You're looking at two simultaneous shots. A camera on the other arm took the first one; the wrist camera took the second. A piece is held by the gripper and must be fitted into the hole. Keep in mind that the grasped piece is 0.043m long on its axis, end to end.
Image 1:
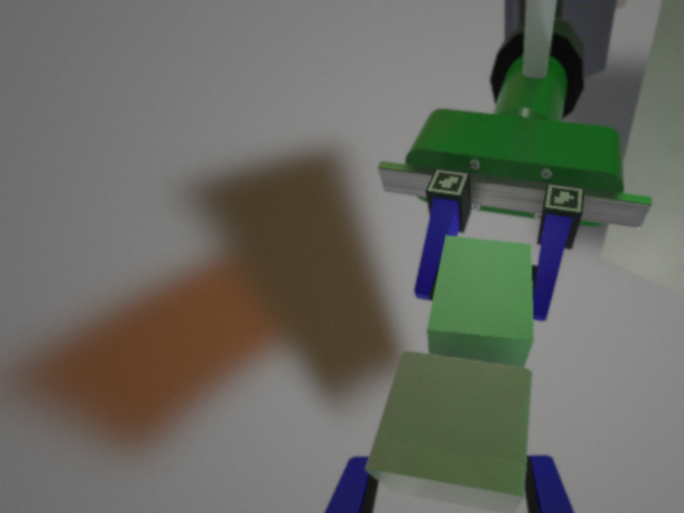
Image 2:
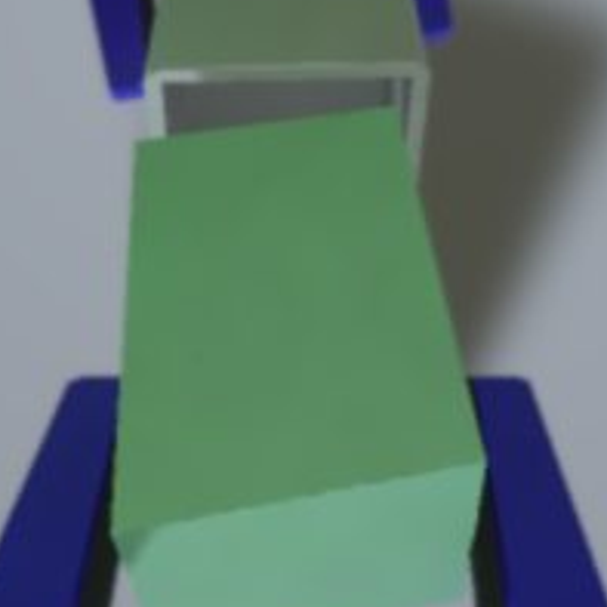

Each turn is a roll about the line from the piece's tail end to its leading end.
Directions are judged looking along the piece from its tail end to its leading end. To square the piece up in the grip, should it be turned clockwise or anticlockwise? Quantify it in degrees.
4° clockwise
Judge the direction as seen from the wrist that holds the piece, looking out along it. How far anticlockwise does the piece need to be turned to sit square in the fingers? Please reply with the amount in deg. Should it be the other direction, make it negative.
-4
